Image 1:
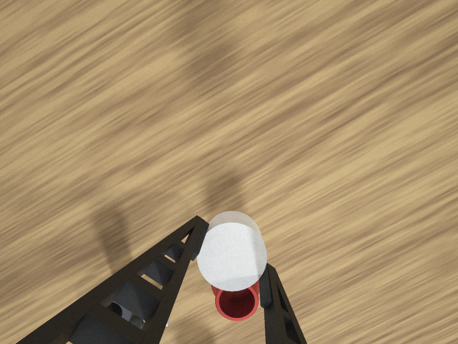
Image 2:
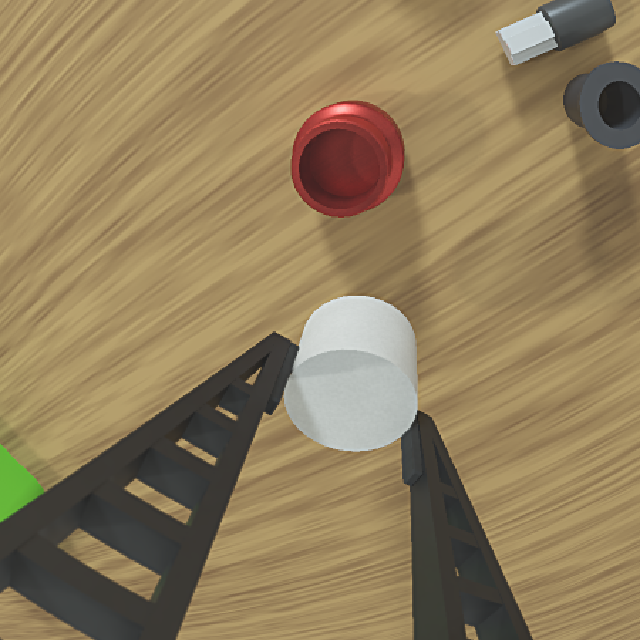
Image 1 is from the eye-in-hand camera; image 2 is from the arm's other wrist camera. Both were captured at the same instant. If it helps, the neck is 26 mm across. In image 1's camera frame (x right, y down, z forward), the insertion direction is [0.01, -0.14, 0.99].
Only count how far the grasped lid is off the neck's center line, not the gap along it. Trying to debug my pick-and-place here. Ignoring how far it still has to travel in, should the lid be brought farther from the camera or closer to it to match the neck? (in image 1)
Farther
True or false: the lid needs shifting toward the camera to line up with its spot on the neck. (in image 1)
False
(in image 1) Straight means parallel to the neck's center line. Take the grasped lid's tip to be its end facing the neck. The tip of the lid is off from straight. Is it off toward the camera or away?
away
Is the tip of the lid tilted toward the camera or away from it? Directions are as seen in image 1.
away
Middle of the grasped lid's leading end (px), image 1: (232, 239)
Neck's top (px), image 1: (236, 301)
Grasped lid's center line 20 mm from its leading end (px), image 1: (231, 253)
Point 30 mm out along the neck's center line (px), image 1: (238, 341)
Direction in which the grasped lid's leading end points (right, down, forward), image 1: [0.02, -0.06, 1.00]
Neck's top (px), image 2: (338, 169)
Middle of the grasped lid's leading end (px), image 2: (358, 345)
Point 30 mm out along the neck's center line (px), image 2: (319, 194)
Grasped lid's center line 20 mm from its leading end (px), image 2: (351, 392)
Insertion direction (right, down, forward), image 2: [0.13, -0.30, 0.95]
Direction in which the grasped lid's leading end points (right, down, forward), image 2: [0.11, -0.38, 0.92]
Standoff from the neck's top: 13.3 mm
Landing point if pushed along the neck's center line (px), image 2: (363, 322)
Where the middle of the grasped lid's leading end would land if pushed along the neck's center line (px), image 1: (232, 230)
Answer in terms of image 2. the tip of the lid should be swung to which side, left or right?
right
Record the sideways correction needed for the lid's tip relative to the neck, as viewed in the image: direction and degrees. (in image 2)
Right, 2°
